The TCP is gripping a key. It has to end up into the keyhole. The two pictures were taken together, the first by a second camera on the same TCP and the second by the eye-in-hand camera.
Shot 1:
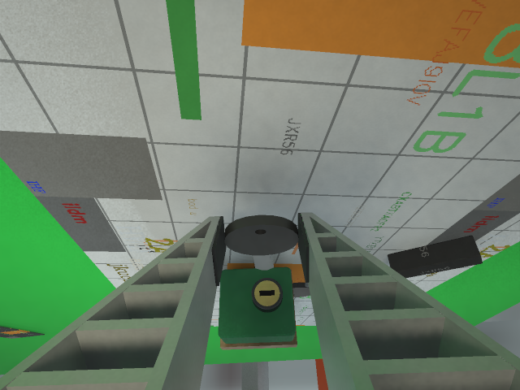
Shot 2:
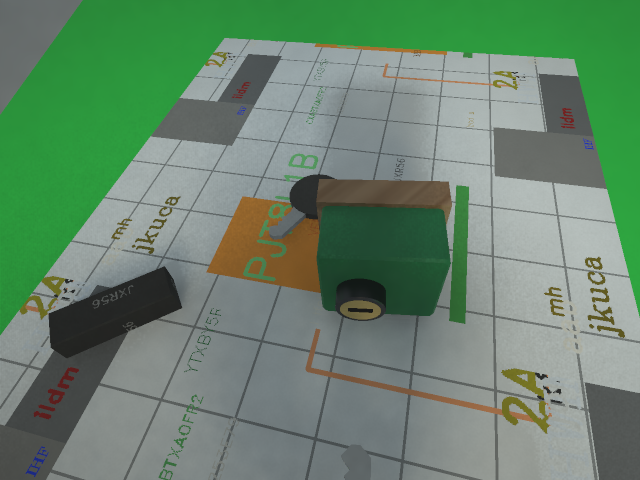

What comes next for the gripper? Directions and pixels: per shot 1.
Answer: It's lined up and straight, so guide it straight in.
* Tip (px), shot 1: [264, 267]
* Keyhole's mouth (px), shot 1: [267, 293]
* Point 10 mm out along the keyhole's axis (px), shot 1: [266, 288]
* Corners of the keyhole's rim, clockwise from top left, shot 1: [259, 290], [274, 290], [274, 295], [259, 296]
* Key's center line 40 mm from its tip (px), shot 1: [260, 229]
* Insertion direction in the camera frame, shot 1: [0.04, 0.55, 0.84]
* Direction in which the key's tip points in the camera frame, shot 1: [0.05, 0.55, 0.83]
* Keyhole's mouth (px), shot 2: [360, 310]
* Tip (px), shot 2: [355, 445]
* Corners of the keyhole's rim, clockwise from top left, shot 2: [347, 307], [372, 308], [372, 312], [348, 311]
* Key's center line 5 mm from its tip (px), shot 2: [355, 465]
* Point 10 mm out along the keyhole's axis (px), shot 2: [359, 337]
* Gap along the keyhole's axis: 43.1 mm
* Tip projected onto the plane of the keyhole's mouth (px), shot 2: [360, 310]
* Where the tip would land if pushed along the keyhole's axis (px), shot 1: [266, 292]
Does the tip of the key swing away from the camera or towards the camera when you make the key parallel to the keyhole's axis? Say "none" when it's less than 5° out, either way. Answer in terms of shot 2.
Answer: none
